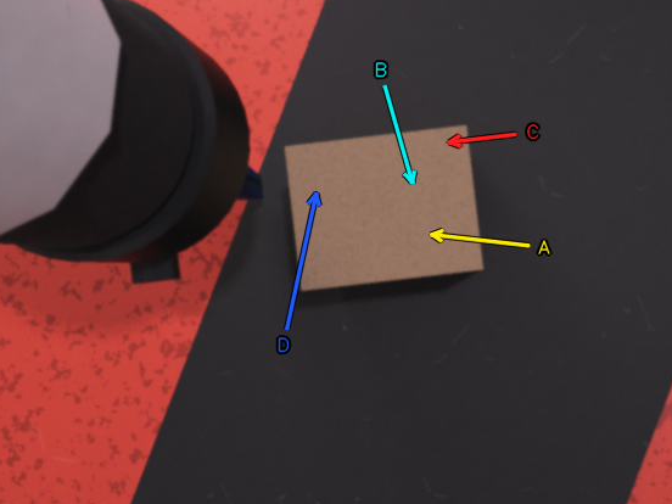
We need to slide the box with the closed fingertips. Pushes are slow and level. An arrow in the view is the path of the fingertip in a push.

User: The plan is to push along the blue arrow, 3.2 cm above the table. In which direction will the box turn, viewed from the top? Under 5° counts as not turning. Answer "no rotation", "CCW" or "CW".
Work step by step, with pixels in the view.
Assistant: The push goes from (287, 328) to (316, 194).
In the view, it goes mostly up.
The center of mass is at (394, 214).
The push's line passes left of the center of mass.
Pushing up, left of the center of mass, turns it clockwise.
Answer: CW
